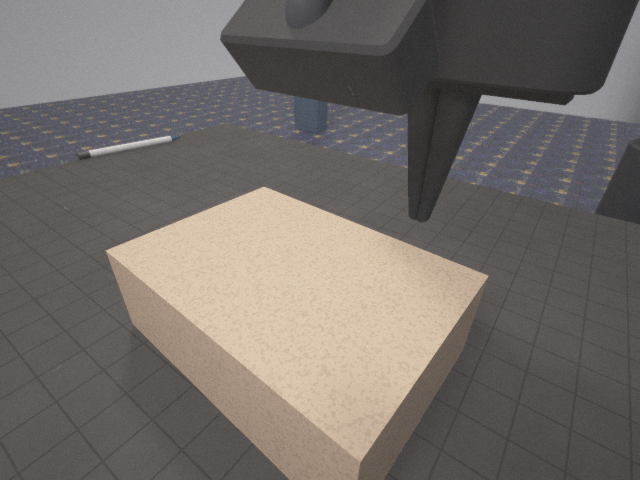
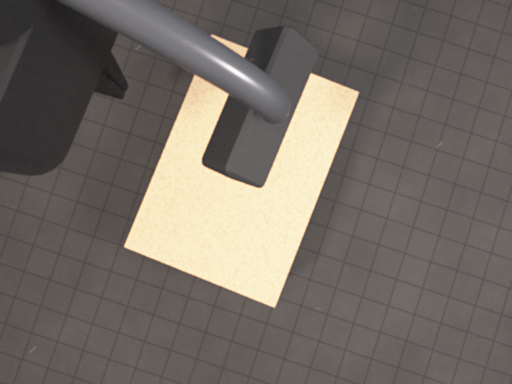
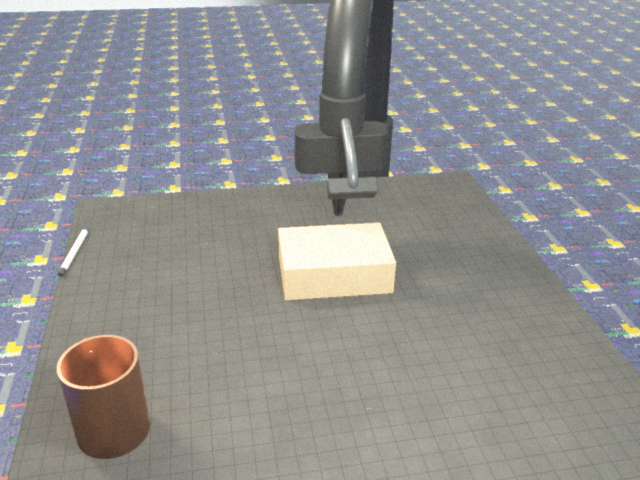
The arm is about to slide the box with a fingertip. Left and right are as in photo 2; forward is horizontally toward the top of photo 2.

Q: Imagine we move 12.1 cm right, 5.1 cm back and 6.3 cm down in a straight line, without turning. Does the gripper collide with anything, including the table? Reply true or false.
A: true
